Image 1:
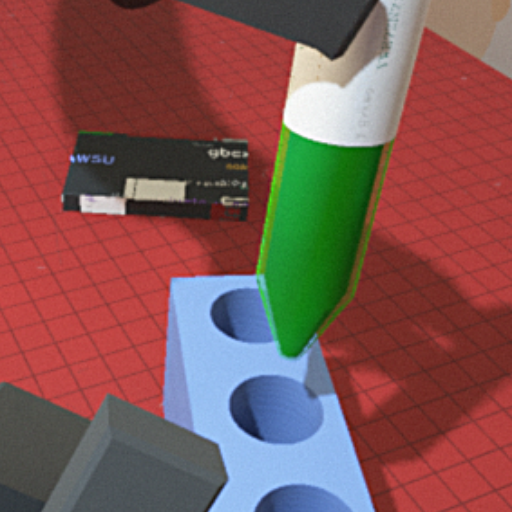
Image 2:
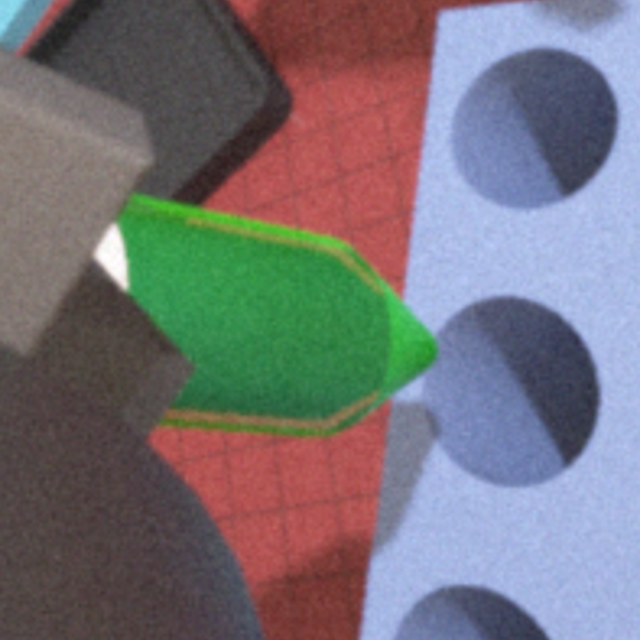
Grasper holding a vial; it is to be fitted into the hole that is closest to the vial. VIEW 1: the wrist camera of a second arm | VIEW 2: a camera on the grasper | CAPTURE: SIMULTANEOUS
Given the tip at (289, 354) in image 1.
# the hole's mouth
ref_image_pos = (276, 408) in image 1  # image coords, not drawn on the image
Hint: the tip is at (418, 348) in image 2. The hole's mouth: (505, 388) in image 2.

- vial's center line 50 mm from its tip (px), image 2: (161, 311)
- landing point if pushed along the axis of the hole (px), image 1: (278, 410)
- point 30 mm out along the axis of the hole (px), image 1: (290, 335)
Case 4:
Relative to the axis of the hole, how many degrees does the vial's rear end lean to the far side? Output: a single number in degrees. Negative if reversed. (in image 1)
8.6
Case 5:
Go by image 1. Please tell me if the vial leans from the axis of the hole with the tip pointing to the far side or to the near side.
near side
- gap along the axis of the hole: 23.4 mm
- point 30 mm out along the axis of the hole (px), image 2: (395, 344)
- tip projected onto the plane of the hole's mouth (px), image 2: (502, 382)
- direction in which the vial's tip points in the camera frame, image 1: [-0.05, 0.81, 0.59]
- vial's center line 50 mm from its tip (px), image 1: (325, 190)
